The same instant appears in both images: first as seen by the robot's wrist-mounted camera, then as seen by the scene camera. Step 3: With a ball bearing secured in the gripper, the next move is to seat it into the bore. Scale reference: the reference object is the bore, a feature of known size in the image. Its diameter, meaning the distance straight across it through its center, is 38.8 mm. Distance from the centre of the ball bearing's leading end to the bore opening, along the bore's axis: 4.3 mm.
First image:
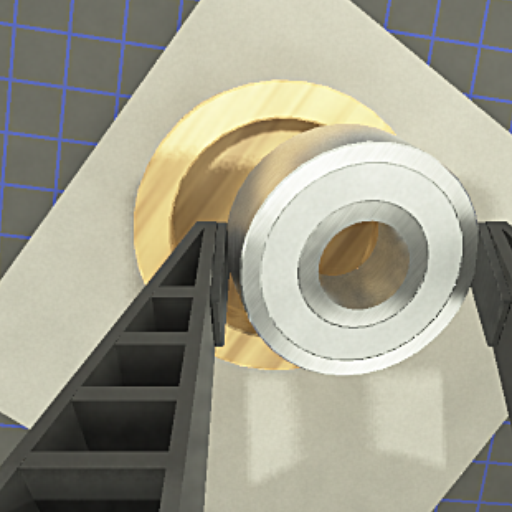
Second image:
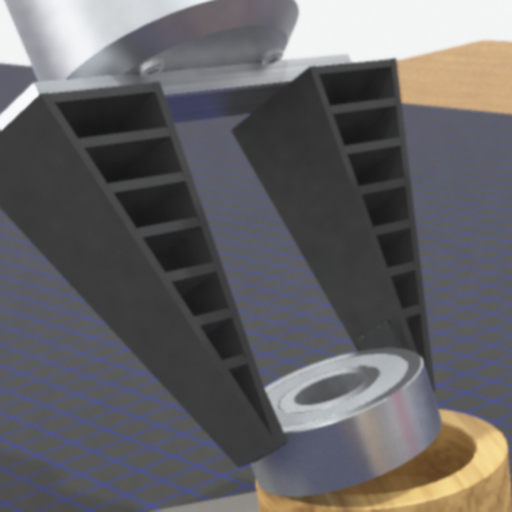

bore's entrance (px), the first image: (283, 231)
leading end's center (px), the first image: (337, 236)
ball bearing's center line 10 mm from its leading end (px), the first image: (357, 258)
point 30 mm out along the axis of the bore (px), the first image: (310, 274)
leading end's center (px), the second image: (349, 449)
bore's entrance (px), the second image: (380, 454)
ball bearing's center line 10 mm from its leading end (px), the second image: (334, 403)
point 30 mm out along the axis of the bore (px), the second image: (365, 312)
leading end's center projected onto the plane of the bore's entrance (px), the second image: (351, 469)
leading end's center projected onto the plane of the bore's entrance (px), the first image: (332, 231)

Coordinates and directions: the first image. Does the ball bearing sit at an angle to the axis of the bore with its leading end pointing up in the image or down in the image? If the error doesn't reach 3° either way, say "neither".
up

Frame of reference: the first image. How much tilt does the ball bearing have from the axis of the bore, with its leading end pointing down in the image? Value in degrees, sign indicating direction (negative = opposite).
-9

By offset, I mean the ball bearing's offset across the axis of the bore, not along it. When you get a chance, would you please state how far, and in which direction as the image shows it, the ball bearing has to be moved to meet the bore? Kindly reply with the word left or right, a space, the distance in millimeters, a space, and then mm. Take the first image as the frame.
left 8.7 mm

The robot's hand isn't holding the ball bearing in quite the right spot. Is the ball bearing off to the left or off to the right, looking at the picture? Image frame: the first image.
It's off to the right.

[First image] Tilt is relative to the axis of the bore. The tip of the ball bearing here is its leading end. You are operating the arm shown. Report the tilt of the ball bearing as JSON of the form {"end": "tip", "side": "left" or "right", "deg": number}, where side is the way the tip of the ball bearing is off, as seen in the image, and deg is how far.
{"end": "tip", "side": "left", "deg": 7}

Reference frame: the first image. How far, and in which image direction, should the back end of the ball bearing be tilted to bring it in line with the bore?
7° to the left

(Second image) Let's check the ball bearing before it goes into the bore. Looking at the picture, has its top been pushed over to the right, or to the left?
Left

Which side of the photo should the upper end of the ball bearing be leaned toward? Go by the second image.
The right.

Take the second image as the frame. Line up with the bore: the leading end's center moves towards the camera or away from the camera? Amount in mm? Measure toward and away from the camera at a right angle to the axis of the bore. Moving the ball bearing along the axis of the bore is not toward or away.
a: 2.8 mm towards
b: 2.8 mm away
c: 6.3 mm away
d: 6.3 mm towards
c

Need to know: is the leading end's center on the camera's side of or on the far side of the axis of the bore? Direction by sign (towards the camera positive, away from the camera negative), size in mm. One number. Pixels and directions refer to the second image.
6.3
